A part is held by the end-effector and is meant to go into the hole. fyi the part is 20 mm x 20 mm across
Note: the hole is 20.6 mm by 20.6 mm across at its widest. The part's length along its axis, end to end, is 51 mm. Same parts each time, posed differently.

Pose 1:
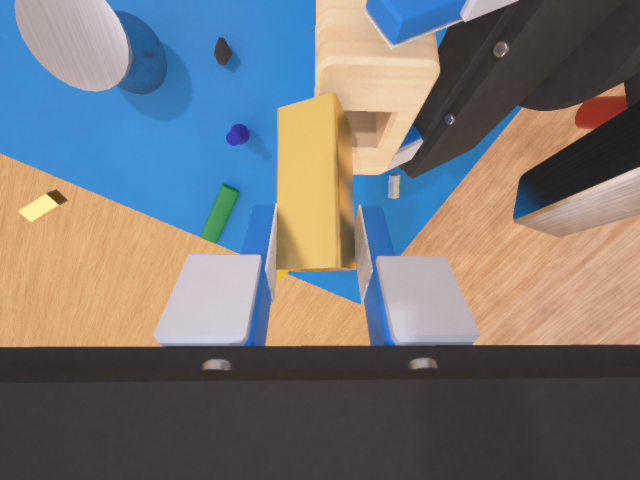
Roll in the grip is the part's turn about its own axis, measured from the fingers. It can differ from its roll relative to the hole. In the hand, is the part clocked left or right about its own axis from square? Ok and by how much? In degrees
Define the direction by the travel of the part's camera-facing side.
23° left
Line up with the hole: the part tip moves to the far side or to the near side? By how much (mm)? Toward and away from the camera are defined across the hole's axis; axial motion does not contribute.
11.3 mm to the far side
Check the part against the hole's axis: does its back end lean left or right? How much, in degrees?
1° right

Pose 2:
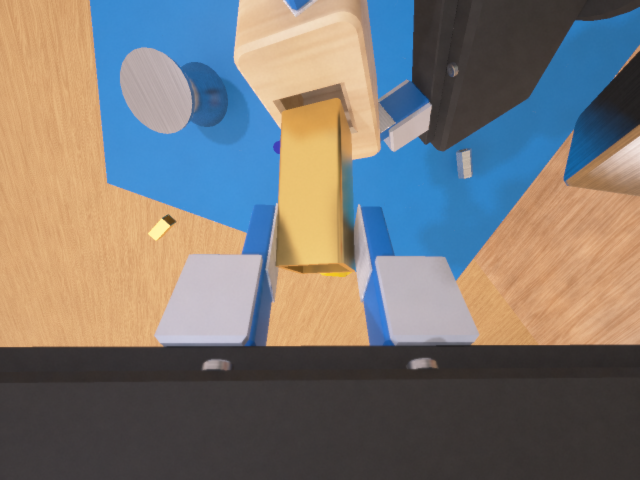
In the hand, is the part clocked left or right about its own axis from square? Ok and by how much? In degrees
20° left
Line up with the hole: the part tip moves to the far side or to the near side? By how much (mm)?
0.0 mm
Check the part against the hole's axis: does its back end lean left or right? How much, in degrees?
0°

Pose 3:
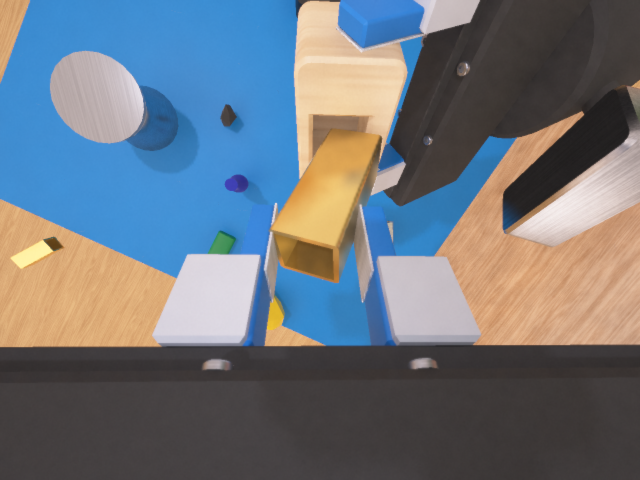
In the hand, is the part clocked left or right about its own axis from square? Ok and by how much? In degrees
6° left
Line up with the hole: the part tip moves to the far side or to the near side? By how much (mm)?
2.6 mm to the near side
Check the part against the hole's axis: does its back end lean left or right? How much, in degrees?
19° left

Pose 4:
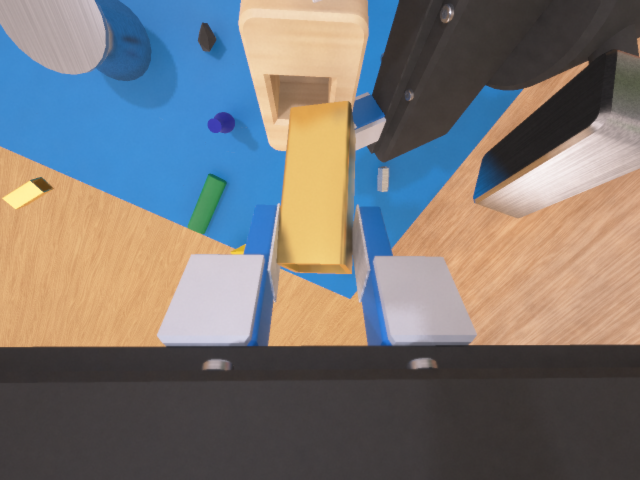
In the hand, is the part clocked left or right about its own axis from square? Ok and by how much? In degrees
15° left
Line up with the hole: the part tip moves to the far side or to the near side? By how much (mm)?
2.2 mm to the far side
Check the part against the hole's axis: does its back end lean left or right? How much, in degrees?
2° left

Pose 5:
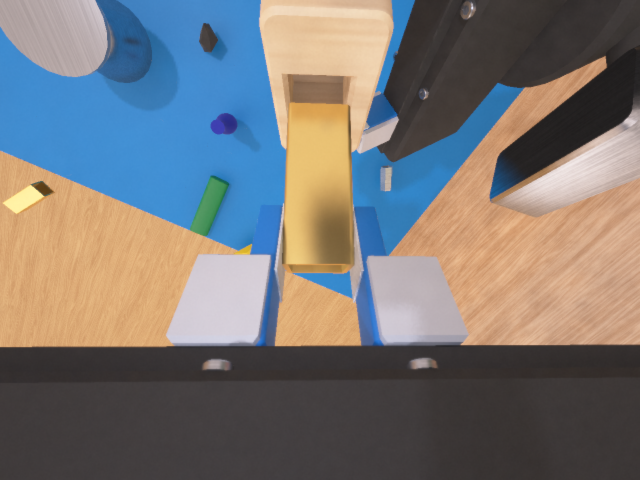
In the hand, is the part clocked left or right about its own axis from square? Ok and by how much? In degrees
0°
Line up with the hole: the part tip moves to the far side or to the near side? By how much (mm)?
0.0 mm
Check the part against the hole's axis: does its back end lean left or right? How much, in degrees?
0°
